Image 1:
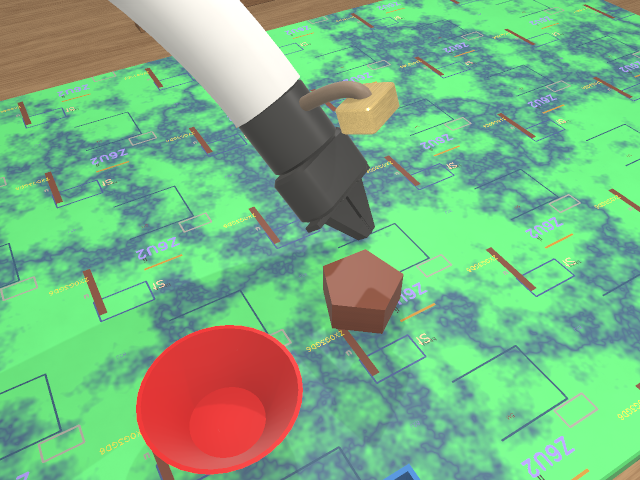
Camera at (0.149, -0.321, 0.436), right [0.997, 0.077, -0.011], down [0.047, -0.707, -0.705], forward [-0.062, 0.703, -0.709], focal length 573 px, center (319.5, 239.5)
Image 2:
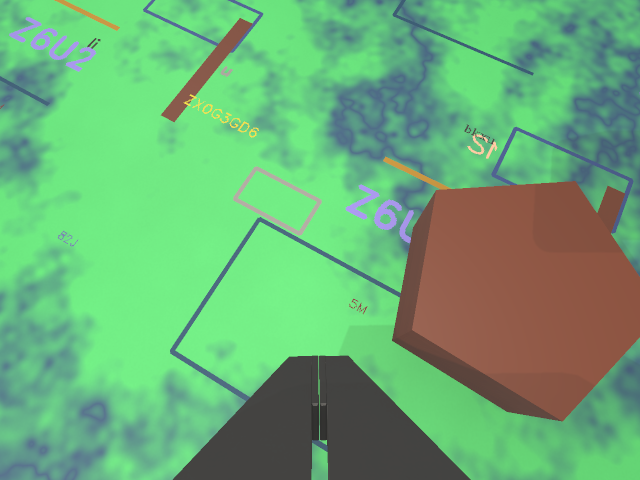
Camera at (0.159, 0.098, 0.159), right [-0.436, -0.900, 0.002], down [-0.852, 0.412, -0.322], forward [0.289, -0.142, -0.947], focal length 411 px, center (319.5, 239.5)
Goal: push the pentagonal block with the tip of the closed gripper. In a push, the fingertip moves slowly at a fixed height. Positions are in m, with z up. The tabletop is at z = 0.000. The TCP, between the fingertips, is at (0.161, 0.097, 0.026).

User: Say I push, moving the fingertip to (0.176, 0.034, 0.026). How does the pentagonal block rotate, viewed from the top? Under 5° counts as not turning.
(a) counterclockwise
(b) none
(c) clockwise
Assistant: c

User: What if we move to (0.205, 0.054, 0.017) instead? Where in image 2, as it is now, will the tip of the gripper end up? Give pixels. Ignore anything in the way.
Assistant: (371, 209)

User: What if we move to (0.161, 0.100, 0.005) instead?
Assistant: (311, 376)
